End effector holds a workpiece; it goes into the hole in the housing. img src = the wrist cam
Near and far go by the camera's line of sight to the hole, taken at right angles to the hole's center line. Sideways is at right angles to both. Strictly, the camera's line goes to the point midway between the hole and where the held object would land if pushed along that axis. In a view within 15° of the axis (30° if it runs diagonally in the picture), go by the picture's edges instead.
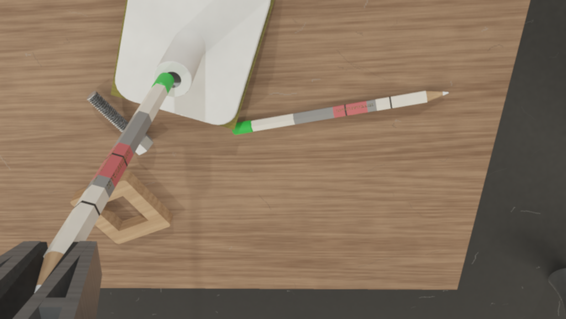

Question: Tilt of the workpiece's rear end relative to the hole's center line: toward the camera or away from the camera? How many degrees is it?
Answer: Away, 1.2°
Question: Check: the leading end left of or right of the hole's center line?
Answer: Left
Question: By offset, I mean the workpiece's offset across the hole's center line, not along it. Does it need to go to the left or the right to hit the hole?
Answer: right
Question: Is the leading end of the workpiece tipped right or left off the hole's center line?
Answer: Right
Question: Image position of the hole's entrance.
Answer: (172, 79)
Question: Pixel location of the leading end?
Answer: (166, 79)
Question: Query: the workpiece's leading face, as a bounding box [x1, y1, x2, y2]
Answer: [160, 73, 172, 85]
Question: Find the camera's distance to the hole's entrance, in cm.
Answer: 24.2 cm
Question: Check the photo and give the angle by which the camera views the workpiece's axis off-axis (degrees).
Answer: 26.8°
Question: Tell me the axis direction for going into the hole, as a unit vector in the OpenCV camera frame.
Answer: [0.00, -0.52, 0.86]
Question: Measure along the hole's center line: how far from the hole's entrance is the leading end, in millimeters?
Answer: 0.3 mm
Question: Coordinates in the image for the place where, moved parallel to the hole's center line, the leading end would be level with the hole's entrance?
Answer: (166, 79)
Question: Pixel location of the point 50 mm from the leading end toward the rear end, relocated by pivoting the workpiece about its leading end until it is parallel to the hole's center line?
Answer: (140, 130)
